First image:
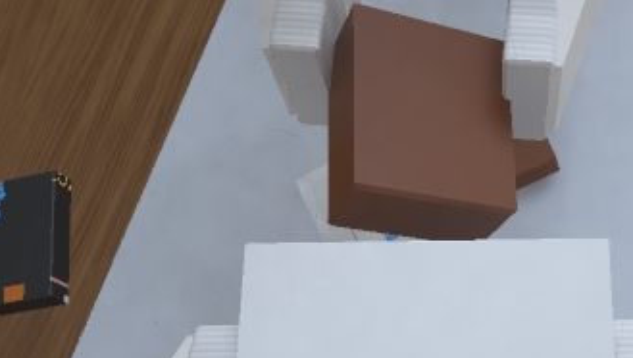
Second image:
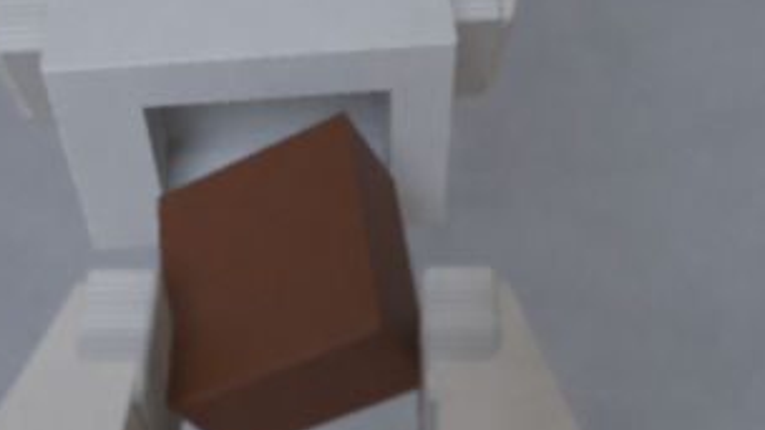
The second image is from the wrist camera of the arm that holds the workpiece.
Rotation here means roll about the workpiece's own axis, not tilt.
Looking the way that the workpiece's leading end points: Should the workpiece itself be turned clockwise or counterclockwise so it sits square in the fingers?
clockwise
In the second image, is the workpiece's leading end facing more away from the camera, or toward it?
away
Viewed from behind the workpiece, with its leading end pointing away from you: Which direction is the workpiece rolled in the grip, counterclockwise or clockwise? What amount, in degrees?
26° counterclockwise
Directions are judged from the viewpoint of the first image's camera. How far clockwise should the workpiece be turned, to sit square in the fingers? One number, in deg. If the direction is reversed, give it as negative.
-26
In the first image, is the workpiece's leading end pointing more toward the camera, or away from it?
toward
